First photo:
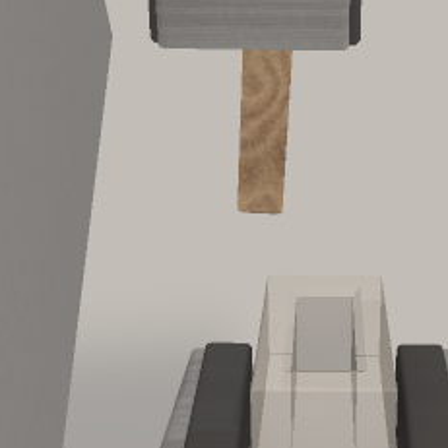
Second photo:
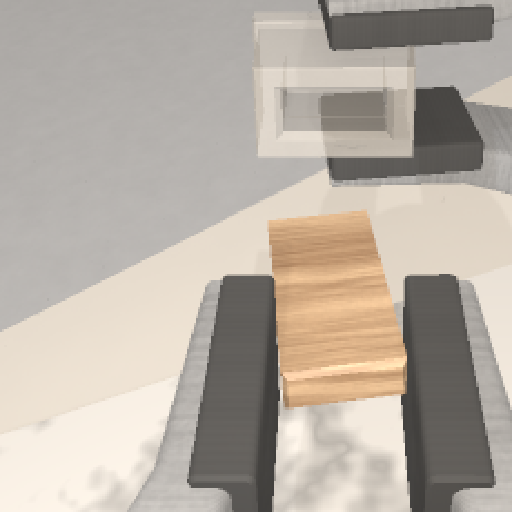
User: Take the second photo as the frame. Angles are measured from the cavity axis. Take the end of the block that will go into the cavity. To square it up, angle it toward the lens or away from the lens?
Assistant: Toward the lens
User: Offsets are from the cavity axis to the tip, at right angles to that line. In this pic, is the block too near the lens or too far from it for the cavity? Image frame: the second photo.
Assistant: Too far
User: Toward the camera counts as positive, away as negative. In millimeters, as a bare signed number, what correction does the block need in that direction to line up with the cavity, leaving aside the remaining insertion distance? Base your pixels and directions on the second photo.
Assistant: 10
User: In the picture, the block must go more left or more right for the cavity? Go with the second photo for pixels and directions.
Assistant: More right
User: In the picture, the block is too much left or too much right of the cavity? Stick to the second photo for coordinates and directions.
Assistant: Too much left
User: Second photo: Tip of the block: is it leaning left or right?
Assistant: Left.
